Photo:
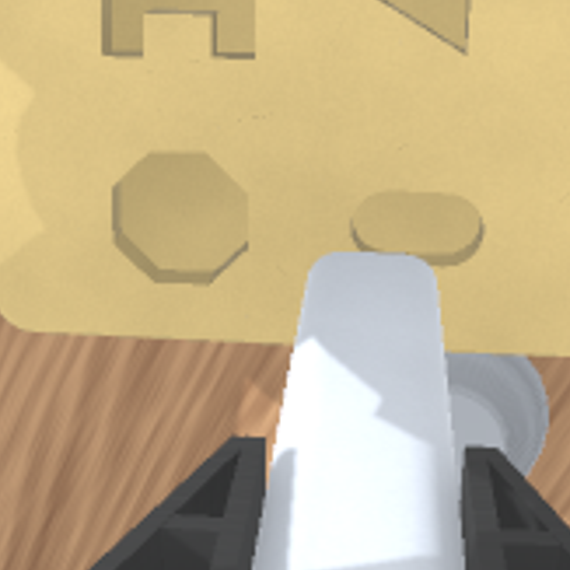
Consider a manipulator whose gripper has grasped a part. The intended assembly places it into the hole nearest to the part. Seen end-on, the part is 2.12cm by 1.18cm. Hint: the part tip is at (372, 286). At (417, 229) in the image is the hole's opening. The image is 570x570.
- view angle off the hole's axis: 19°
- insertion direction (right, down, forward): [0.00, -0.41, 0.91]
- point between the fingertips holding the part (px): (362, 502)
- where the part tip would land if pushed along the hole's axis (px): (373, 262)
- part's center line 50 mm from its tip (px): (364, 445)
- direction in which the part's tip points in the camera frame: [0.00, -0.41, 0.91]
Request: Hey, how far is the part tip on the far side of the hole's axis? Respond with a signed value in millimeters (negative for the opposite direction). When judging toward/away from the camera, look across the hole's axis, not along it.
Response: +5.9
